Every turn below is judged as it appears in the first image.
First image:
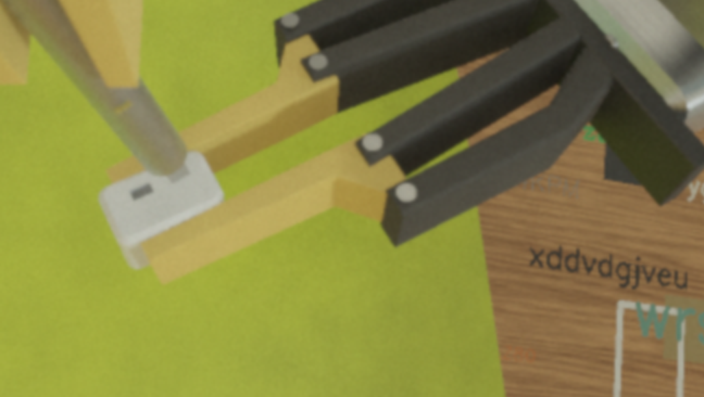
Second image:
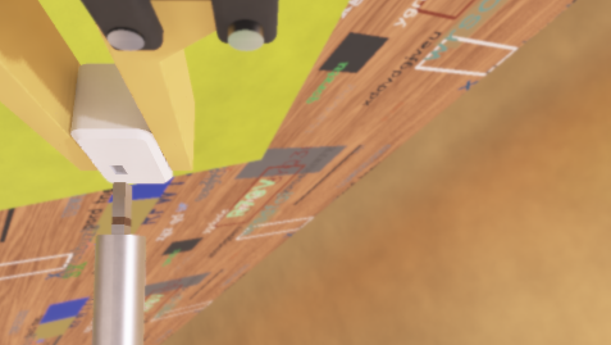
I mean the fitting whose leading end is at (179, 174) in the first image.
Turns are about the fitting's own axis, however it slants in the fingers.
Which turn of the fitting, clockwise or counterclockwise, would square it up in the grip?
clockwise
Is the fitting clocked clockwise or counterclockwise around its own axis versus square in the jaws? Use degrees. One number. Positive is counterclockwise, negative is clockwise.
29
